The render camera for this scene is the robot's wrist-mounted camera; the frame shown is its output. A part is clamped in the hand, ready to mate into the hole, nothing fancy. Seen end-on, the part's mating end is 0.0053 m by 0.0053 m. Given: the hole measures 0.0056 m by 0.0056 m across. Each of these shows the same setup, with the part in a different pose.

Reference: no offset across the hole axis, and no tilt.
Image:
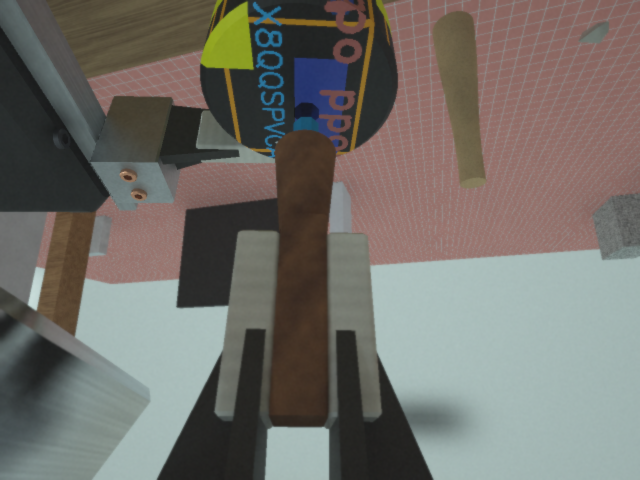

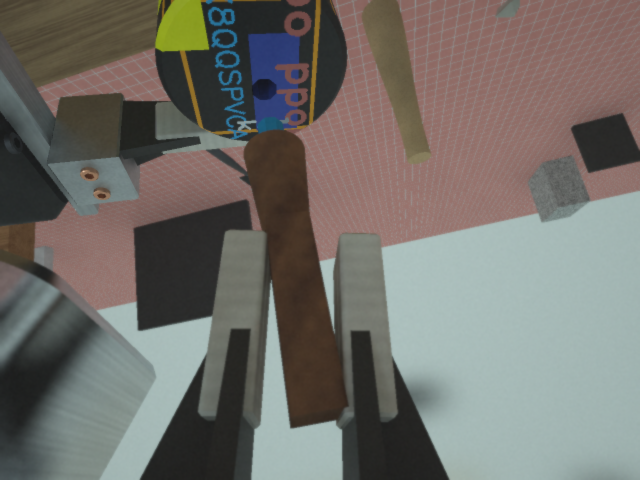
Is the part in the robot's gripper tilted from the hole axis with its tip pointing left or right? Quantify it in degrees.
0.1° left
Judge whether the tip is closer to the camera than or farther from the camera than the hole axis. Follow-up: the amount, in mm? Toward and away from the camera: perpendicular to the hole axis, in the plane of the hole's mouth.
0.0 mm
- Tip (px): [270, 126]

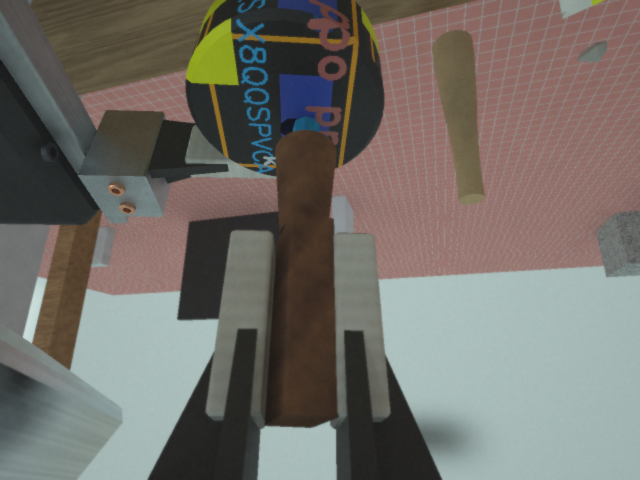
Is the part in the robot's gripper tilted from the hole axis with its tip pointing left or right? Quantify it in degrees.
1.0° left
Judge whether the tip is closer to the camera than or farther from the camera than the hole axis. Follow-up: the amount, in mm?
1.8 mm closer
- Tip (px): [306, 126]

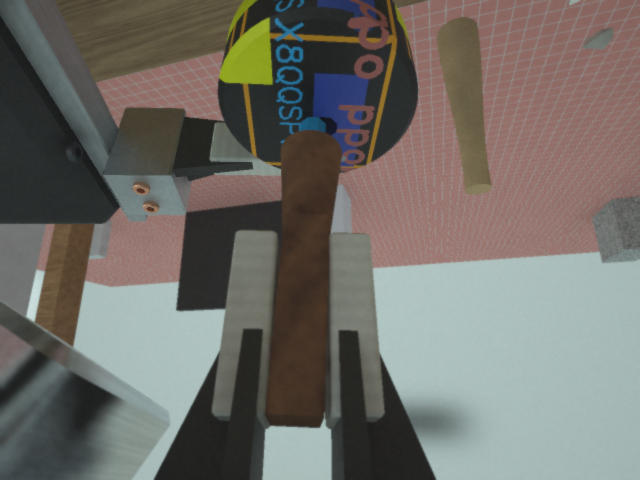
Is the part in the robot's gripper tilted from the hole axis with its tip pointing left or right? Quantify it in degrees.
2.0° right
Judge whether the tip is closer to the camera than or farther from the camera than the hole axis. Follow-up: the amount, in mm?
0.9 mm closer
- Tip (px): [313, 126]

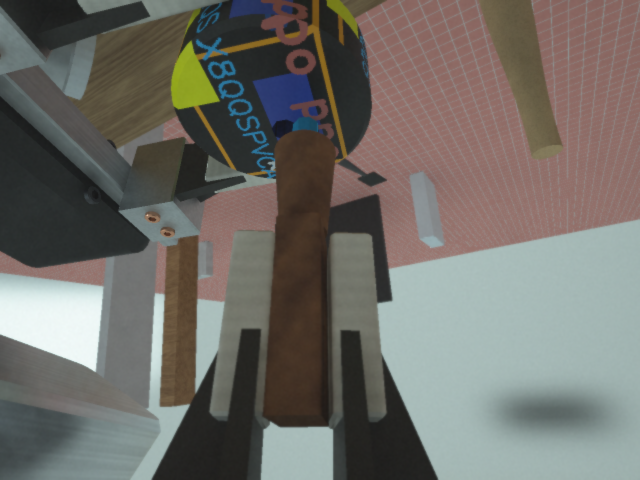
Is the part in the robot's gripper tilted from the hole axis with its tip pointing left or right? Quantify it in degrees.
0.0°
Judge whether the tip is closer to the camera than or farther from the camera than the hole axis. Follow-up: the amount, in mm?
1.6 mm closer
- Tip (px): [305, 126]

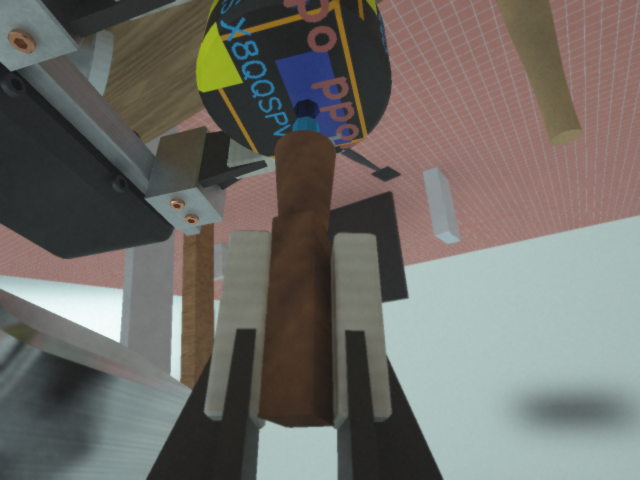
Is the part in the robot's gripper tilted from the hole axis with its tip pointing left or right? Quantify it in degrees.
0.0°
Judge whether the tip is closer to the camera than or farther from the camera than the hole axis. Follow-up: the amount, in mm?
0.1 mm closer
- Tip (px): [306, 126]

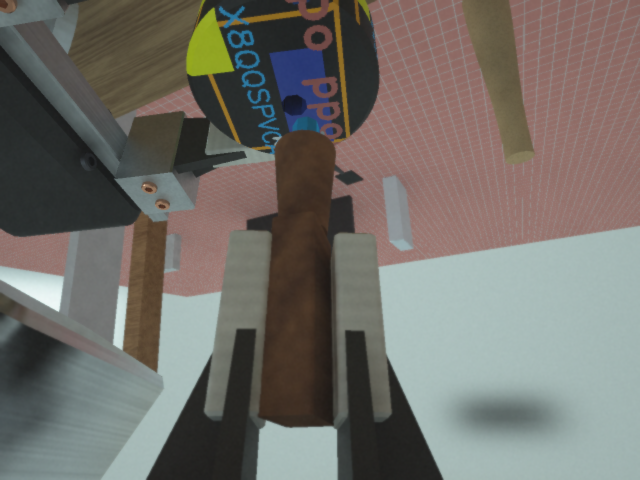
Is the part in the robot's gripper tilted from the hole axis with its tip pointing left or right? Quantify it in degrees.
0.0°
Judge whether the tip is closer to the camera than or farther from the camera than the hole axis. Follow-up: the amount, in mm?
0.7 mm closer
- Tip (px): [306, 126]

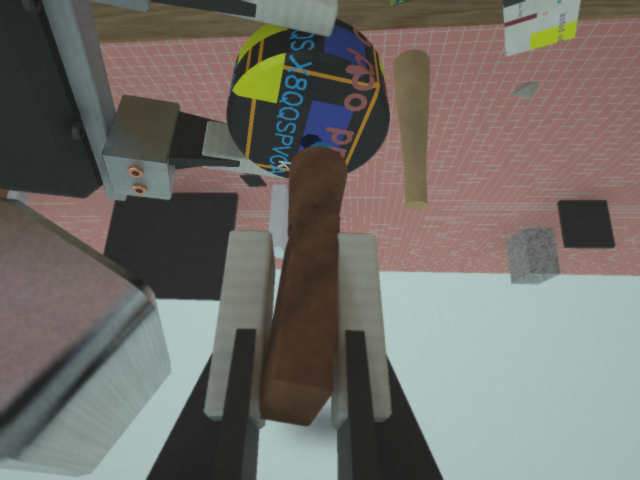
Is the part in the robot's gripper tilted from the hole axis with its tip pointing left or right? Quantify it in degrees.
4.0° right
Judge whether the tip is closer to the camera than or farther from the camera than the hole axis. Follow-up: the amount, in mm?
8.5 mm closer
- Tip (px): [320, 151]
